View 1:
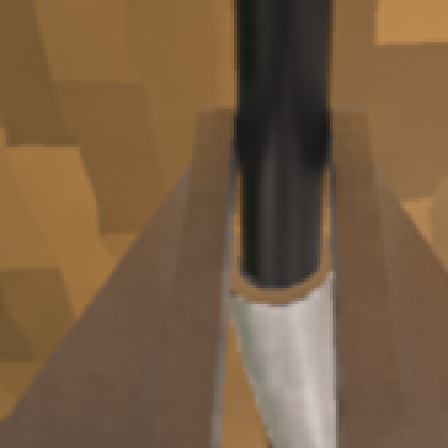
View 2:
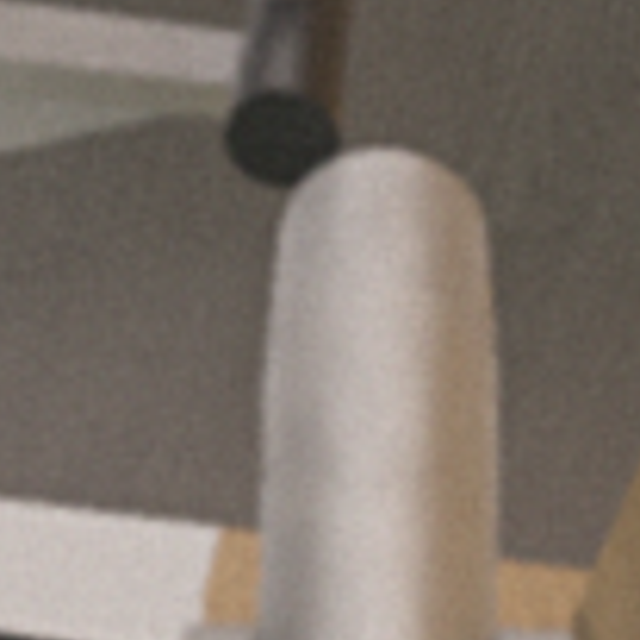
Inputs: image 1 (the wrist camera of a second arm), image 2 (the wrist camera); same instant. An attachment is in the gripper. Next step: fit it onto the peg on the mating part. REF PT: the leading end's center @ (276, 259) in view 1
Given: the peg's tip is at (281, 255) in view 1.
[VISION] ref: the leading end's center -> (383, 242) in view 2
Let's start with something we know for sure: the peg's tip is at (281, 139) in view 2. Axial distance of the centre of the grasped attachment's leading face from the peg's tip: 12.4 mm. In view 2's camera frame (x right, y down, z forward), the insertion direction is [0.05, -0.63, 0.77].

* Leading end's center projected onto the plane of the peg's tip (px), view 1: (277, 201)
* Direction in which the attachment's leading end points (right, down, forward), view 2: [0.02, -0.54, 0.84]
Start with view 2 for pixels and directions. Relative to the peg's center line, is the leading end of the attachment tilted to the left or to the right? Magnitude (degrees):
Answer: Left, 1.3 degrees
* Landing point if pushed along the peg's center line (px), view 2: (389, 161)
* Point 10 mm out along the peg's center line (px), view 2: (271, 202)
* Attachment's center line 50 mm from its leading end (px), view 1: (308, 426)
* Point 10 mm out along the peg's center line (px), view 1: (280, 302)
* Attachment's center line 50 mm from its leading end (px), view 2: (377, 631)
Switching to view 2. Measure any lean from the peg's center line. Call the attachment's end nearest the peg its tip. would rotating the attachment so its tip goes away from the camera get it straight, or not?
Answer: no
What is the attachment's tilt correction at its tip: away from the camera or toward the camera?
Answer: The tip needs 6.9° toward the camera.
